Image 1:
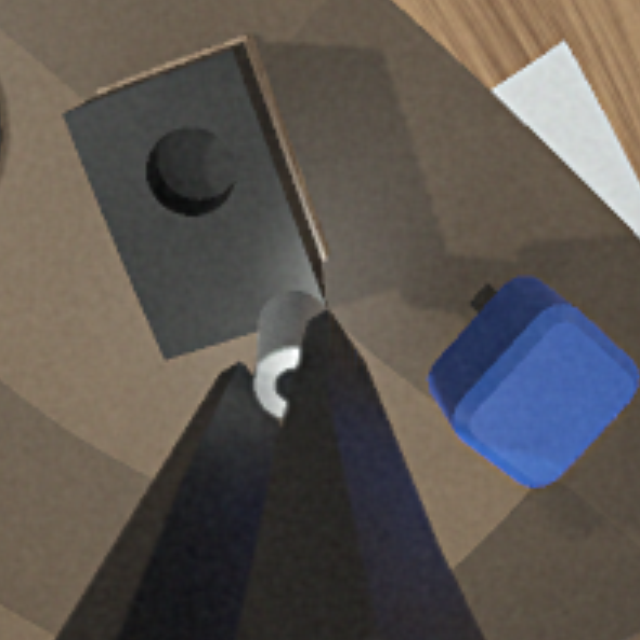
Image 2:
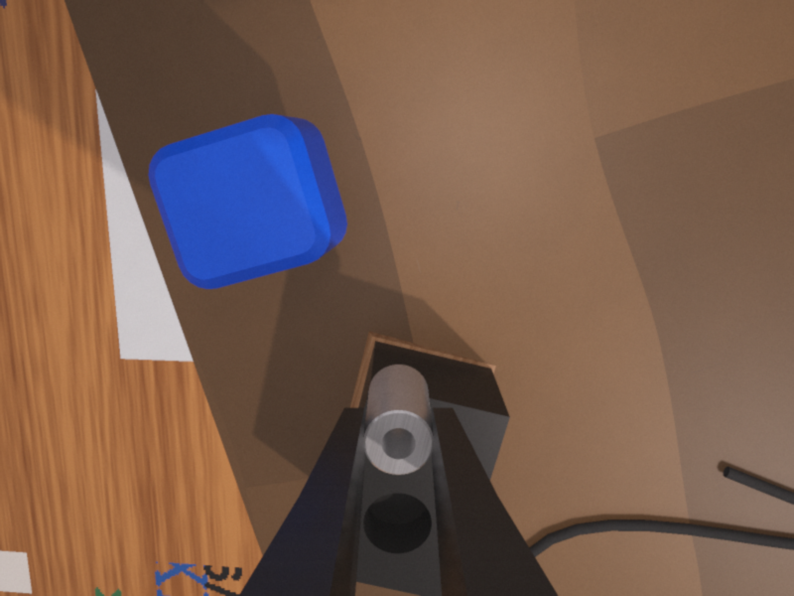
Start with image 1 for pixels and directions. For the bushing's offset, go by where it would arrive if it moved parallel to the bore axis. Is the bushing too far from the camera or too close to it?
Too far from the camera, by 22.4 mm.
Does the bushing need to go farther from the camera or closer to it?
Closer to the camera, by 22.4 mm.
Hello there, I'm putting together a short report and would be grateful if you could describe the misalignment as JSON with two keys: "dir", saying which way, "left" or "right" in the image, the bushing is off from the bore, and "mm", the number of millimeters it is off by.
{"dir": "right", "mm": 21.7}
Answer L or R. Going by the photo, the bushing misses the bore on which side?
R
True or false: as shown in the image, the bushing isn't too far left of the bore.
True
